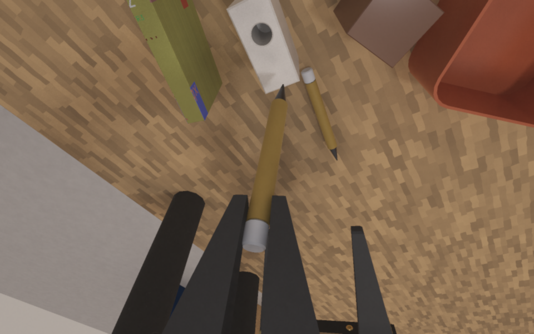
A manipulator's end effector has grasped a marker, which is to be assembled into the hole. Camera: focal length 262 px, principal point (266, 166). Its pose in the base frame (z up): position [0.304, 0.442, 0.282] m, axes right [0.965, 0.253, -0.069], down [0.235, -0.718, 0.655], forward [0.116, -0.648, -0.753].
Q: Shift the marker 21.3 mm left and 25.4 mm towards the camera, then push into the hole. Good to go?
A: Not yet. Swing the marker's back end 3° right and 12° towards the camera, pivoting on its leading end. Then make that move, and guide it straight in.

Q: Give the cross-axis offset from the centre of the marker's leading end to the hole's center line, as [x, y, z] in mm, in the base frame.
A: [-24.0, 22.8, 0.0]

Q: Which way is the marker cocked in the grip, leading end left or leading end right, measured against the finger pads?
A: right

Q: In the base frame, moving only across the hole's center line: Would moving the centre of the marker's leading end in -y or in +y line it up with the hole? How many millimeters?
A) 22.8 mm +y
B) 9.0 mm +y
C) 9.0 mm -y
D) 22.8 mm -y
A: A

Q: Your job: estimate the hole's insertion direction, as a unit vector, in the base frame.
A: [0.00, 0.00, -1.00]
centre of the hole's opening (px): (261, 35)
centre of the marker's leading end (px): (283, 84)
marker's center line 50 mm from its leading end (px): (274, 132)
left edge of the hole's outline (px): (251, 33)
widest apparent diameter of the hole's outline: 23 px
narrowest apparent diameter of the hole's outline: 21 px
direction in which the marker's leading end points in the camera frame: [0.15, -0.79, 0.60]
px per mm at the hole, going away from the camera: 1.5

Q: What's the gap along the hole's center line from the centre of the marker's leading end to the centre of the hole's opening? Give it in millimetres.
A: Can't tell exactly at this size: roughly 11 to 33 mm. A closer look would settle it.
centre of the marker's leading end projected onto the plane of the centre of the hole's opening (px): (283, 73)
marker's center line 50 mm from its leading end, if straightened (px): (281, 119)
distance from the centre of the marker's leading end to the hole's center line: 33.1 mm
